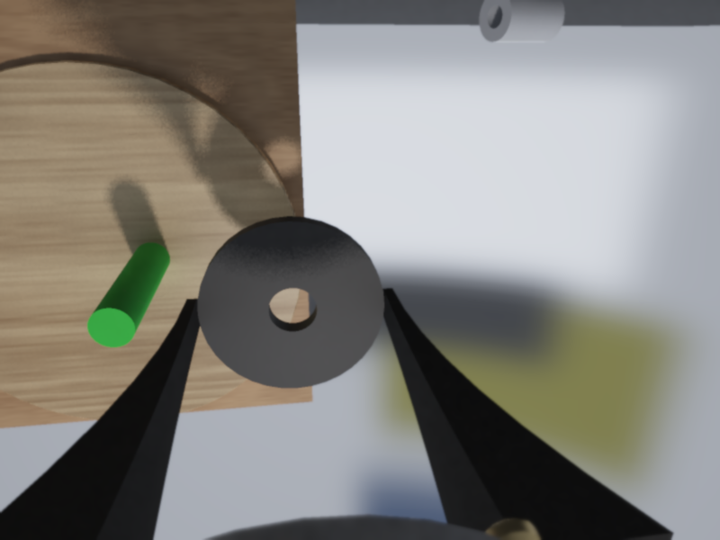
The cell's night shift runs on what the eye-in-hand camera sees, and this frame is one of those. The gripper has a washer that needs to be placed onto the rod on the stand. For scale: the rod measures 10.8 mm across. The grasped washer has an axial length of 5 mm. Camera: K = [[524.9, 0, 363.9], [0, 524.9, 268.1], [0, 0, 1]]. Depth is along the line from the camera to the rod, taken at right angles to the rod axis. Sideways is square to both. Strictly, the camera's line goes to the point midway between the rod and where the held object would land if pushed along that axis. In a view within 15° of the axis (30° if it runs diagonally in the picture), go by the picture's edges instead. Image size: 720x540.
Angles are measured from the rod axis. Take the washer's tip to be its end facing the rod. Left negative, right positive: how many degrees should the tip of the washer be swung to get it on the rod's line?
-1.6°
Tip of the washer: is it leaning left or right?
Right.
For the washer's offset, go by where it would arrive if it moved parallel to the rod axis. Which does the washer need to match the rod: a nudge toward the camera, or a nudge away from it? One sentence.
It needs a nudge away from the camera.
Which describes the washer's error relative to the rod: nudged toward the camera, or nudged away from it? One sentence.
It's nudged toward the camera.
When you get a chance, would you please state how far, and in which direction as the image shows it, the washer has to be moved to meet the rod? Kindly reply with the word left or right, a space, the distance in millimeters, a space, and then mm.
left 39 mm
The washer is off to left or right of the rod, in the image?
Right
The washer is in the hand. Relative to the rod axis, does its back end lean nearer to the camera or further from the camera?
nearer
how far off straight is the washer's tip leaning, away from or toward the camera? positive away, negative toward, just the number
+1.6°
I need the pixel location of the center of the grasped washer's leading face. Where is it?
(293, 301)
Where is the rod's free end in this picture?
(111, 328)
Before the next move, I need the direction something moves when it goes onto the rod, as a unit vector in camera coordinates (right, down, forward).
[-0.14, -0.40, 0.91]
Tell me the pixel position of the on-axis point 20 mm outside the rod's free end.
(82, 377)
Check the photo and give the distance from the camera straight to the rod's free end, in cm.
14.1 cm
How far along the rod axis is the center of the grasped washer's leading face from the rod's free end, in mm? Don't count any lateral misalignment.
2 mm
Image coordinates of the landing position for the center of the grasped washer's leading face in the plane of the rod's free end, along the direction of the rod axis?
(292, 297)
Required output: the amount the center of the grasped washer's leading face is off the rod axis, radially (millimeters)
44 mm
